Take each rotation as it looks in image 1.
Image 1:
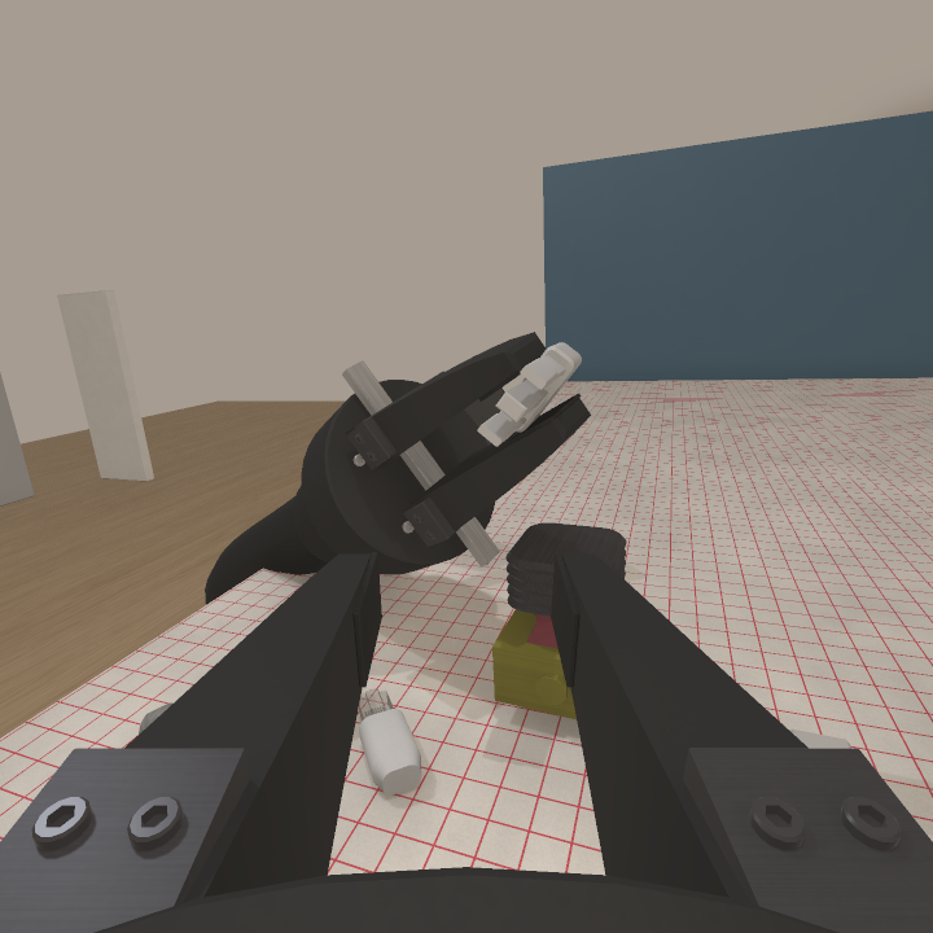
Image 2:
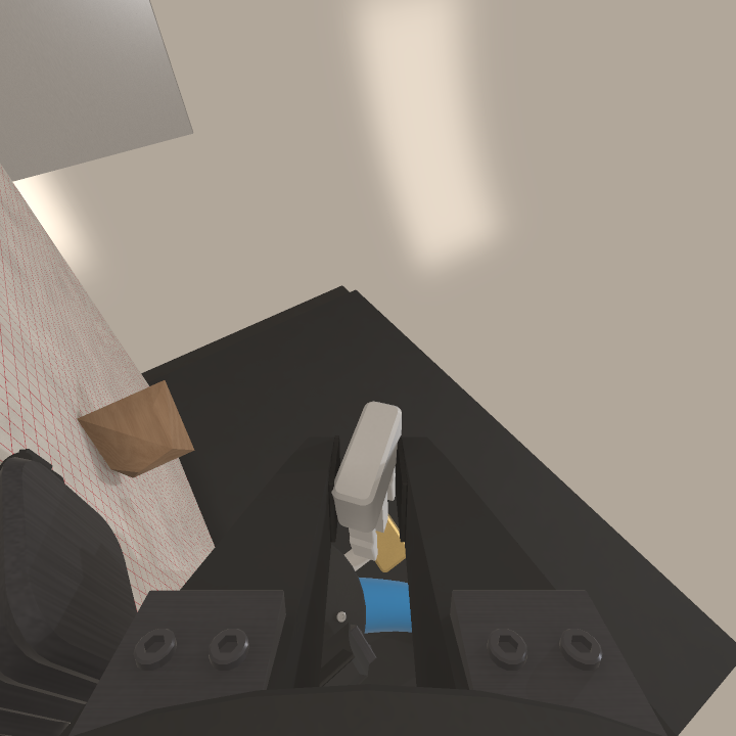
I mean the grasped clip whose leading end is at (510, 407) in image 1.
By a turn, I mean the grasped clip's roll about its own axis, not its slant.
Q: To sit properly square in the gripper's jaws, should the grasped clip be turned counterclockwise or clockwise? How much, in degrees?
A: clockwise, 18°
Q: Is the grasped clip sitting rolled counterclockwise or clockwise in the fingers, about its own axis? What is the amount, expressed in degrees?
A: counterclockwise, 18°
